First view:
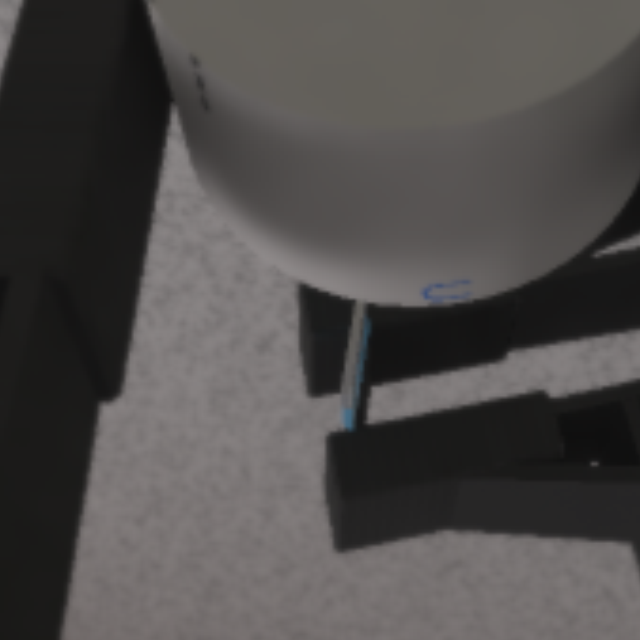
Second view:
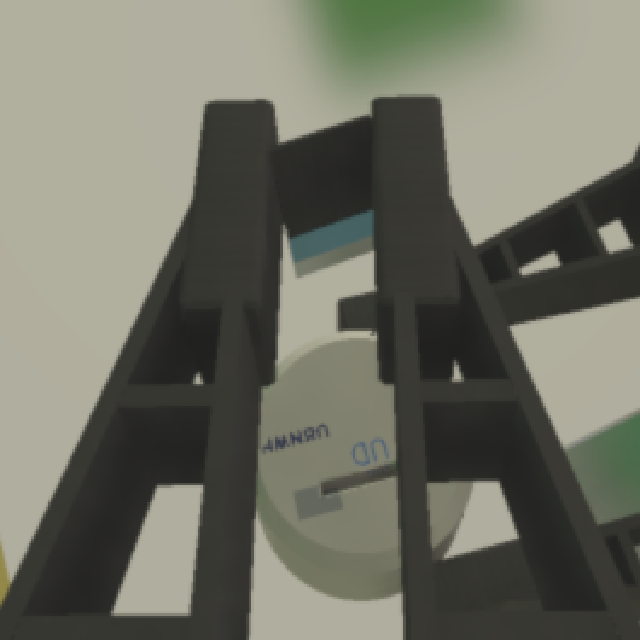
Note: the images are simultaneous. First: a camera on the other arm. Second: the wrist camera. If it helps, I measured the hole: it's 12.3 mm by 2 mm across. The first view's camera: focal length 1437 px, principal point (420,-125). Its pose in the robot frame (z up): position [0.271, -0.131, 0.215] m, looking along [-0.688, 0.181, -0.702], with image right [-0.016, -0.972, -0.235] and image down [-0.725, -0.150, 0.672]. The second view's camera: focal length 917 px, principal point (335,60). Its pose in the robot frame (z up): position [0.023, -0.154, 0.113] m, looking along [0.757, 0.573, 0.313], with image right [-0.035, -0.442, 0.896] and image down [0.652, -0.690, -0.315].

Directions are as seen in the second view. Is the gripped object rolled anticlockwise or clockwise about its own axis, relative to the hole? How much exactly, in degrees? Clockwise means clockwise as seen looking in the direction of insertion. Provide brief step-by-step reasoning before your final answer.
Across its leading end, its midline runs from (295,275) to (377,245)
Matched to the hole, that would run from (294,271) to (379,249)
So it's rolled about 6° anticlockwise
Answer: 6° anticlockwise
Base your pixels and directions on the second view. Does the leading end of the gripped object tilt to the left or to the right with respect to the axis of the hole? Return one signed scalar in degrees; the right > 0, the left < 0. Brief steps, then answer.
Leading end at (336,260)
20 mm back along its center line: (325,174)
If it were straight, that would be at (333,177)
The difference has a component of 8.4 px to the left
At about 8.94 px/mm, that's 8.4 / 8.94 = 0.9 mm
Its back end leans asin(0.9 / 20) = 3° that way, so its leading end points to the right
Answer: 3
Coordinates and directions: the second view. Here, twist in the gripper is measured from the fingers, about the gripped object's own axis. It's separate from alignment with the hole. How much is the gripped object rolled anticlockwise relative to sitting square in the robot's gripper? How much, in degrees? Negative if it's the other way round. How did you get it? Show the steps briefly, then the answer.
Across its leading end, its midline runs from (295,275) to (377,245)
Square in the fingers, that would run from (293,261) to (380,259)
So it's rolled about 20° anticlockwise
Answer: 20
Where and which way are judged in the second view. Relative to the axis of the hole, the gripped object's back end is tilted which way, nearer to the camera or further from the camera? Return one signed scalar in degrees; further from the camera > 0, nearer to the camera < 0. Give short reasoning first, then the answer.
If it were straight, the gripped object would be seen about 27° from end-on
It's seen about 28° from end-on
Its back end leans 28 - 27 = 1° further from the camera, so its leading end points nearer to the camera
Answer: 1
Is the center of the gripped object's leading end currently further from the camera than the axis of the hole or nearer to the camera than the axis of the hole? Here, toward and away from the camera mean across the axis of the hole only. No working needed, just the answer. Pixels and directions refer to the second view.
Further
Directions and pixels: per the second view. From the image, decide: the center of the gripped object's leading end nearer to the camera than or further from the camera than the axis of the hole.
Further
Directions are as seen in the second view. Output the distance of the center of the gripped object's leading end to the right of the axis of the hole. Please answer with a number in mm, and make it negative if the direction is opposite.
-2.5
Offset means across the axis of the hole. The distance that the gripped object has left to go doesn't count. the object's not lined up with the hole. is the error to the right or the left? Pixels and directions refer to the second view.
to the left
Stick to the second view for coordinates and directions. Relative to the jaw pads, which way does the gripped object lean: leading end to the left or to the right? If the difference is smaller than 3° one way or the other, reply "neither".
neither
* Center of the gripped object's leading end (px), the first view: (353,342)
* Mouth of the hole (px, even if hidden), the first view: (492,84)
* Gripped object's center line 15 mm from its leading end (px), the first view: (358,395)
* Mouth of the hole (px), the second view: (358,478)
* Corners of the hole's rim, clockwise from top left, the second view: (319,482), (394,462), (397,475), (322,496)
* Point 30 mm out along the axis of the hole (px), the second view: (358,416)
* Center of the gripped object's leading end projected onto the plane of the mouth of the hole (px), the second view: (341,388)
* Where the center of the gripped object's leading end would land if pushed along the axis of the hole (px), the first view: (317,93)
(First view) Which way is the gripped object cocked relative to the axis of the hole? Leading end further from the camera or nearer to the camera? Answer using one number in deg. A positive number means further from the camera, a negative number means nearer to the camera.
-2
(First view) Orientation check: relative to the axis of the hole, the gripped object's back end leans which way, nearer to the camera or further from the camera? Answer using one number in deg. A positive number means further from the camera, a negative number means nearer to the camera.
2
